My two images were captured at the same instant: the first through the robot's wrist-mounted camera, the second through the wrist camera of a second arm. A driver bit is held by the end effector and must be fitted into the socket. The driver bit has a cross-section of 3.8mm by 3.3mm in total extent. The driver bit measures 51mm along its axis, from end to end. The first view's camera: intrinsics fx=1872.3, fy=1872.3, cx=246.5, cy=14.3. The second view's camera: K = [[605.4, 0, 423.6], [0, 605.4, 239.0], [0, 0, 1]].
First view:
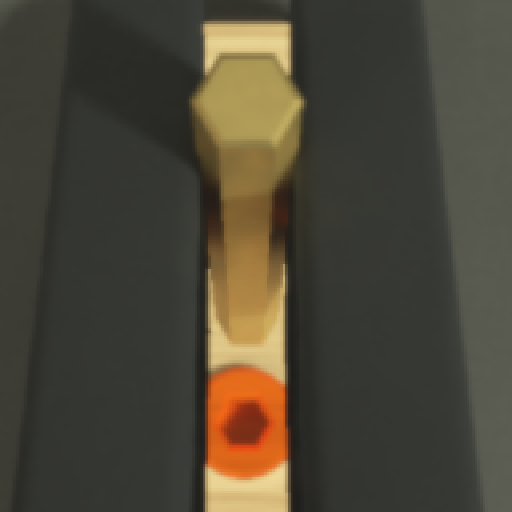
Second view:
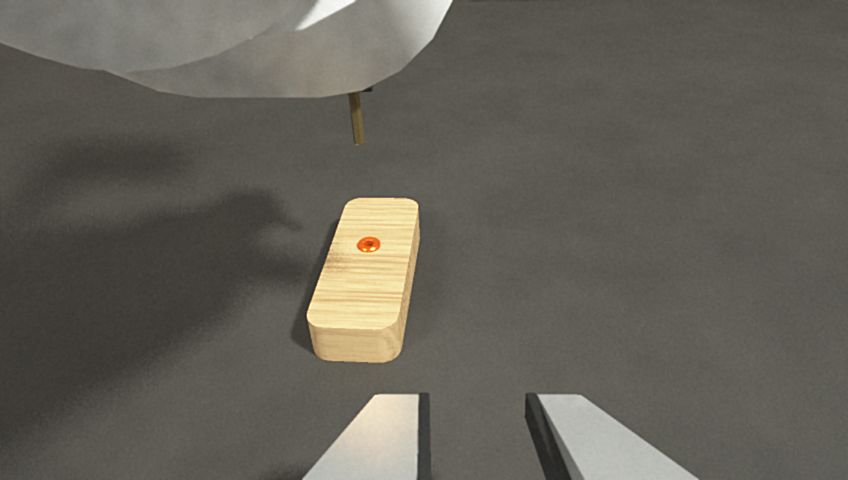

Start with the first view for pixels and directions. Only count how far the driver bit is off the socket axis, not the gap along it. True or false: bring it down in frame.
True
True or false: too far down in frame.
False
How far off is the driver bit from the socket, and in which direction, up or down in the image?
2.5 mm up
